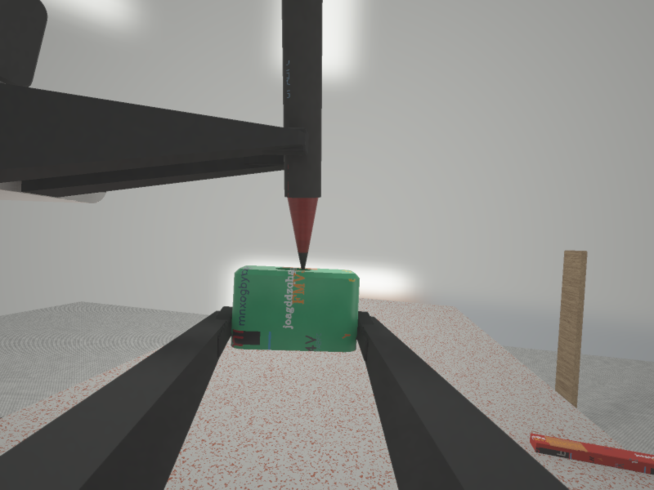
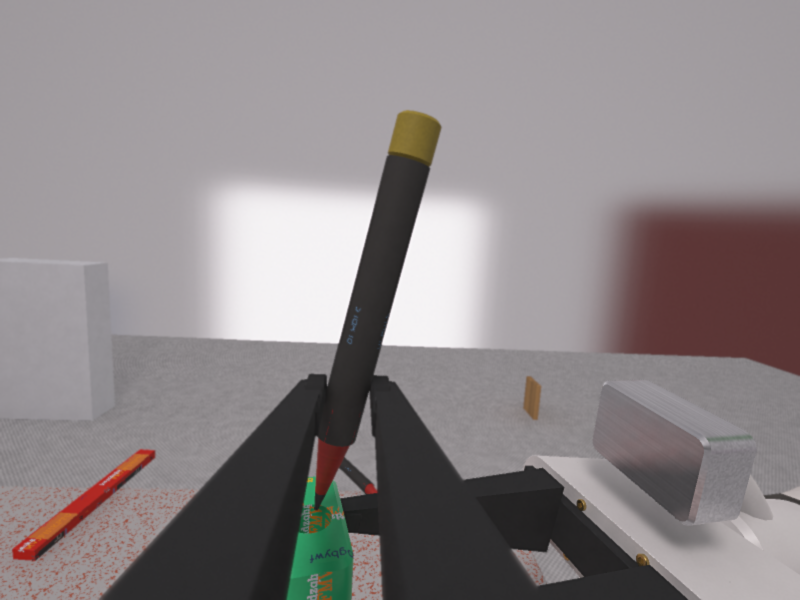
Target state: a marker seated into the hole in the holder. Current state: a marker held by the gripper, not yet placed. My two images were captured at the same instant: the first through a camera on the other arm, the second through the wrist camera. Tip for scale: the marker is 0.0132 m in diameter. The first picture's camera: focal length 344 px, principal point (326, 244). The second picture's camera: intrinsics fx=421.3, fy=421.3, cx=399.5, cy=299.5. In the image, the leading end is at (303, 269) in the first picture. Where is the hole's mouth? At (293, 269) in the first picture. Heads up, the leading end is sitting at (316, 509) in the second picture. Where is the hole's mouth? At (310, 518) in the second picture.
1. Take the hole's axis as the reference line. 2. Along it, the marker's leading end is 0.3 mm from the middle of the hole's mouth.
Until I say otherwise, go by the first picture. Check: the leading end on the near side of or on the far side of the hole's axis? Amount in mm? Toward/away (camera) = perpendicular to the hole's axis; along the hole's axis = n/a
2.2 mm to the near side
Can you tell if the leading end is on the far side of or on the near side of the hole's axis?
Near side
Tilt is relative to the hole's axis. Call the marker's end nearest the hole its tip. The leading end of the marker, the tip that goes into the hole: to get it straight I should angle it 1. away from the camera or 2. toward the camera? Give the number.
2
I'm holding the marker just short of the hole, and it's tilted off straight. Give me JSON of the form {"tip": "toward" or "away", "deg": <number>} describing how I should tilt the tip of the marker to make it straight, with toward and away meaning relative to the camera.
{"tip": "toward", "deg": 11.6}
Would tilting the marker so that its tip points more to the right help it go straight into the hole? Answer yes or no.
no
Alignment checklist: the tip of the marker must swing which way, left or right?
left
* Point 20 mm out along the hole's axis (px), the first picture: (296, 216)
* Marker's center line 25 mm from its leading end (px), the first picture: (302, 202)
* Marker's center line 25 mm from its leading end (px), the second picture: (334, 441)
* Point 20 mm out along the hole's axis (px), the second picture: (311, 460)
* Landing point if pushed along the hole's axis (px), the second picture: (316, 510)
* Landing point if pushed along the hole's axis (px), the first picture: (303, 270)
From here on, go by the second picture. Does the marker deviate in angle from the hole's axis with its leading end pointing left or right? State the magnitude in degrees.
11.9° left
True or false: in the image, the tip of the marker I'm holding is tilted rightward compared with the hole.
False
